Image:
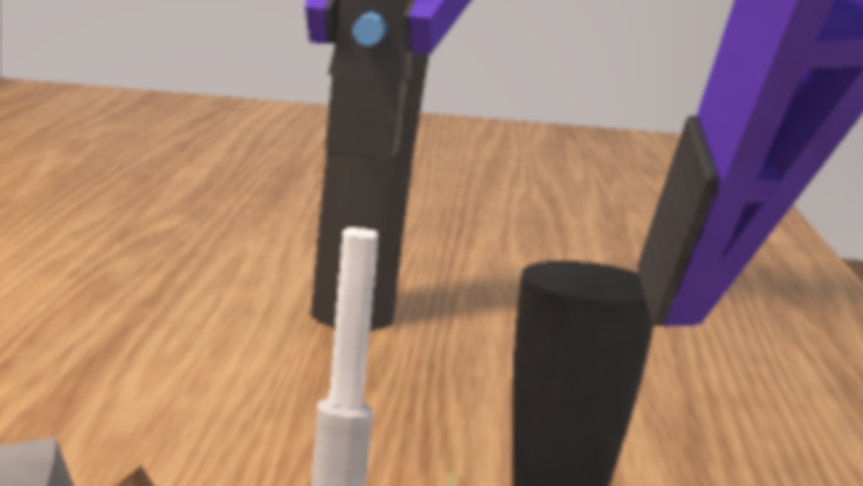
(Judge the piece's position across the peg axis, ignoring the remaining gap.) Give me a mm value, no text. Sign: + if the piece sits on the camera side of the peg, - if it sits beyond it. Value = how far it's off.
-12.1
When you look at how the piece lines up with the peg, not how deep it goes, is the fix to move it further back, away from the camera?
No
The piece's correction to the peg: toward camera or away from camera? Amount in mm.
Toward camera, 12.1 mm.
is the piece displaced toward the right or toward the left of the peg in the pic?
toward the left
